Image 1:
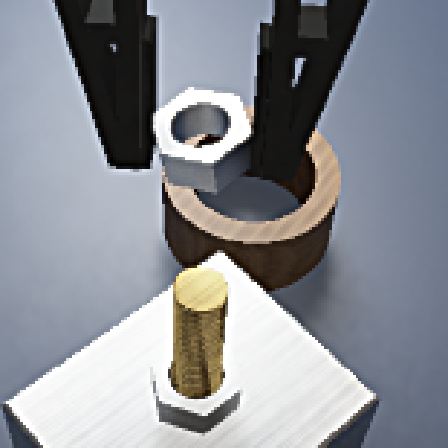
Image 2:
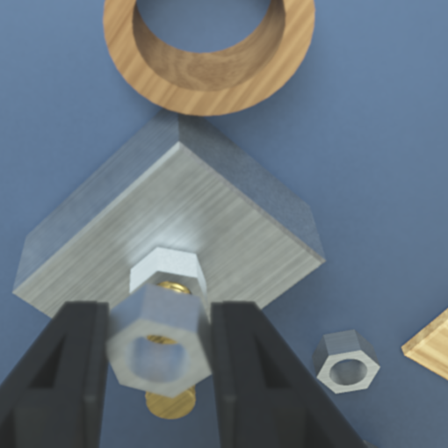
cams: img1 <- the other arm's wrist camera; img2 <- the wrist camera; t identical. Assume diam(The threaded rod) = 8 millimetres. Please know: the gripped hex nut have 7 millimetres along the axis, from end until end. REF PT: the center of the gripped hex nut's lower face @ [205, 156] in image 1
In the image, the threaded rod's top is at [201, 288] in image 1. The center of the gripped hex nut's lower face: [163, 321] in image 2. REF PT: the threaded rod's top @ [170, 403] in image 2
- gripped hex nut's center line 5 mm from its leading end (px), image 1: [201, 133]
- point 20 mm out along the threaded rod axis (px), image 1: [205, 192]
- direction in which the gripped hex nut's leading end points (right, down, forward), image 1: [0.24, 0.61, 0.76]
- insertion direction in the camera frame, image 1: [0.12, 0.61, 0.78]
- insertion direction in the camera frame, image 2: [0.00, -0.48, 0.88]
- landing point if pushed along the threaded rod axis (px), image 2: [163, 304]
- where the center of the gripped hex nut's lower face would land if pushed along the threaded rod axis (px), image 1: [204, 172]
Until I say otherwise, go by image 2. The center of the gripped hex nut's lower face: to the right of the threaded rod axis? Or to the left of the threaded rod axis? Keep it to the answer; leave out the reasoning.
left
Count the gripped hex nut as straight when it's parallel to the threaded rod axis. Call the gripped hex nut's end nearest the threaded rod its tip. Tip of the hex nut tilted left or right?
Right
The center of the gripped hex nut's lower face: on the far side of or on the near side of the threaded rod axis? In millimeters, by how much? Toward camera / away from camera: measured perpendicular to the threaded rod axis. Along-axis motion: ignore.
20.6 mm to the near side
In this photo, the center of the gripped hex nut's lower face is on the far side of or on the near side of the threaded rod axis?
near side
